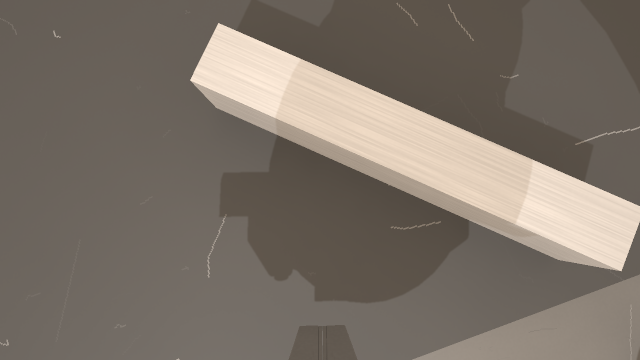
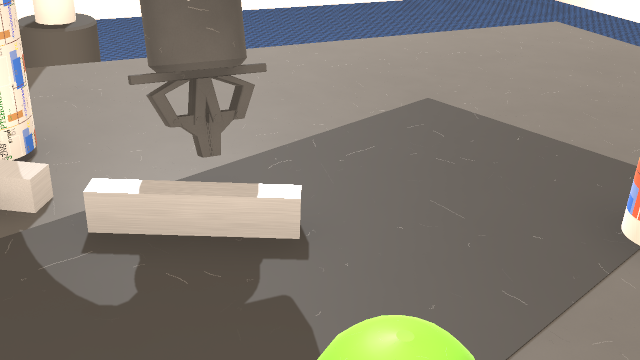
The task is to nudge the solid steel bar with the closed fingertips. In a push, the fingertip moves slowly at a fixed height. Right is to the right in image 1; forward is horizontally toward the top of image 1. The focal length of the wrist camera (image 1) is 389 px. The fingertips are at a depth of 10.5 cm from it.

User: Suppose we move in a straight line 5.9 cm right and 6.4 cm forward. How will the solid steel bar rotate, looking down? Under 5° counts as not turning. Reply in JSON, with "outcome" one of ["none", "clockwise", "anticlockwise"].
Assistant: {"outcome": "anticlockwise"}
